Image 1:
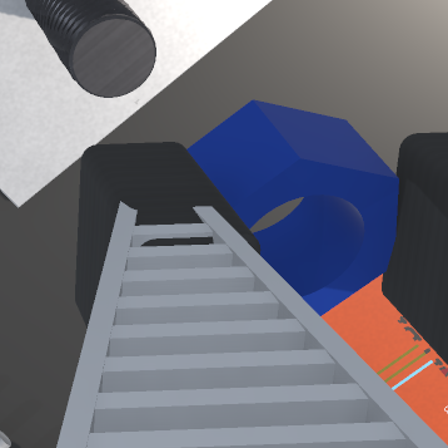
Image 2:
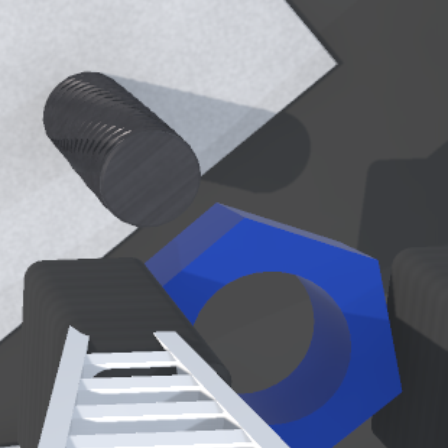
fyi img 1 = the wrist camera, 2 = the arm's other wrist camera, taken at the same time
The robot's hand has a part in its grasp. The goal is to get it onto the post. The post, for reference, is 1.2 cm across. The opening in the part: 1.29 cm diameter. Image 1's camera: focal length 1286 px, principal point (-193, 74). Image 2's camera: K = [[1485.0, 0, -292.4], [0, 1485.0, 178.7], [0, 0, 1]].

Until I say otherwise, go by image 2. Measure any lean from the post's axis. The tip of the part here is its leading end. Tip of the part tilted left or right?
Right
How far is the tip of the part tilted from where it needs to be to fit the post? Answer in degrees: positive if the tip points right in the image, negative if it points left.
+6°
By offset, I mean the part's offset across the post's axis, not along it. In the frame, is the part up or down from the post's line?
It's down from the line in the frame.
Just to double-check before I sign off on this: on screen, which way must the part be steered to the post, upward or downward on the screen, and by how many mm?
Upward, 1.1 mm
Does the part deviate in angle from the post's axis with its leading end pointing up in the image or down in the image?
Down
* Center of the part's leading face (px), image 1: (253, 185)
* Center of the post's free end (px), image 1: (113, 58)
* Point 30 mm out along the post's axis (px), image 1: (186, 154)
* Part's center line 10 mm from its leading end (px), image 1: (299, 247)
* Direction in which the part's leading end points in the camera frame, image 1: [-0.15, -0.52, 0.84]
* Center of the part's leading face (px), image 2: (239, 323)
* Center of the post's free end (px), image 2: (151, 180)
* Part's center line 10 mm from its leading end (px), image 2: (269, 348)
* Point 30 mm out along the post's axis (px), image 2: (240, 271)
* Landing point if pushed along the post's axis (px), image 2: (119, 189)
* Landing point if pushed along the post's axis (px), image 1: (141, 49)
